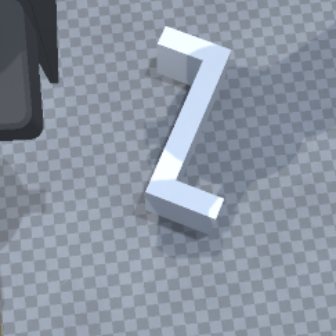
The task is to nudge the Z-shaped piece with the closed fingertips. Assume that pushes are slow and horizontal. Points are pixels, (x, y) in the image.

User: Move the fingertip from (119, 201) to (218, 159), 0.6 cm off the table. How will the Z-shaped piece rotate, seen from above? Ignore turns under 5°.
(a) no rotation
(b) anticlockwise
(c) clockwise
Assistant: b
